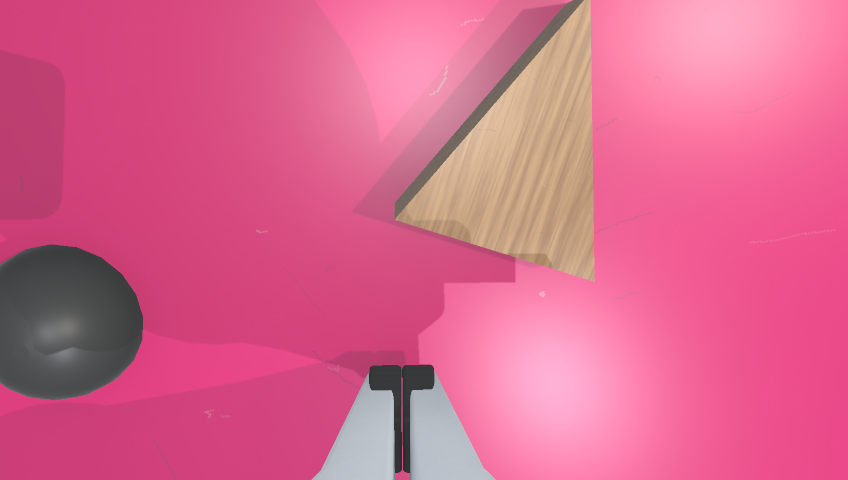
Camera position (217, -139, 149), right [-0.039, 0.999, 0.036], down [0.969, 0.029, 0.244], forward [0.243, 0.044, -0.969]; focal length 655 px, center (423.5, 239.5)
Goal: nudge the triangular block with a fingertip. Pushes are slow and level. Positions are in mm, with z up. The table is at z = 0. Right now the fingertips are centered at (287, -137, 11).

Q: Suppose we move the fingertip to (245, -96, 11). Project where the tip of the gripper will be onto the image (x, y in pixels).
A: (595, 218)

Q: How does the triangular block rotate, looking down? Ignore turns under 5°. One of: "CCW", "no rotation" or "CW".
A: CCW

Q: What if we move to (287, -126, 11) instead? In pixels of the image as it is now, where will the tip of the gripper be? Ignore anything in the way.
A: (446, 390)

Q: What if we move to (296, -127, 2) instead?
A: (439, 405)
